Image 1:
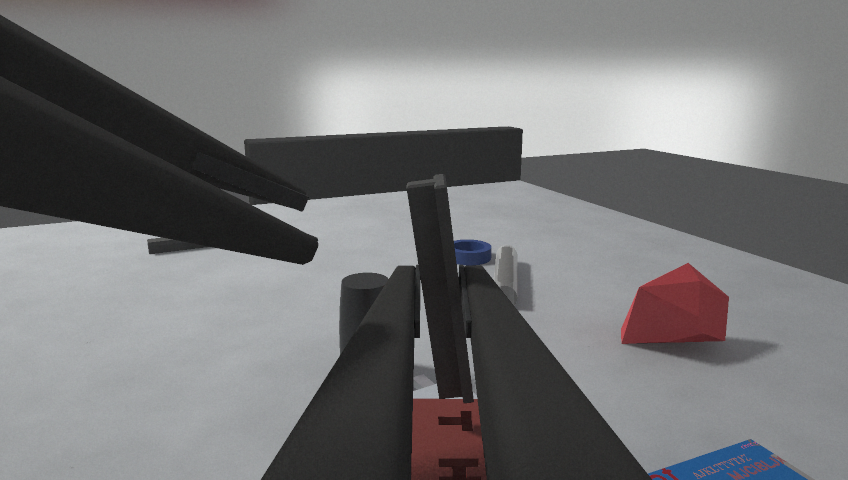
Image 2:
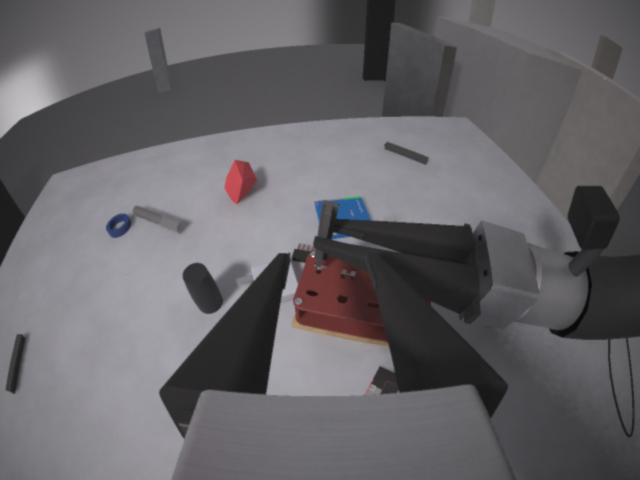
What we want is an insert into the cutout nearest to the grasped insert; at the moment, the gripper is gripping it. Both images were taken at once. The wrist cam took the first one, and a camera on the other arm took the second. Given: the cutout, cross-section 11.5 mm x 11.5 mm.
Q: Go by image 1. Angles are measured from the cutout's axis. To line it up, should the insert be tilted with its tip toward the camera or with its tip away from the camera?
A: Tilt it 8° with its tip toward the camera.

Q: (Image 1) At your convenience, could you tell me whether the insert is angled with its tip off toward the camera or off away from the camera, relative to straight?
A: Away

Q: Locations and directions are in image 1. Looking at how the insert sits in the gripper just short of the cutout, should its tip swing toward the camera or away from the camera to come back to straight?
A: Its tip should swing 8° toward the camera.

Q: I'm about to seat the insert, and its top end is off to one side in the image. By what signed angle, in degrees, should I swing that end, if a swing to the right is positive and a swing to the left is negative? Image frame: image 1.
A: 7°

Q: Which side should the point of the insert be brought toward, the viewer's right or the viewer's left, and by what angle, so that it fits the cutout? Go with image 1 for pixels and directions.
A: The viewer's left, 7°

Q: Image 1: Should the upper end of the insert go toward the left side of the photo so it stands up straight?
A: No
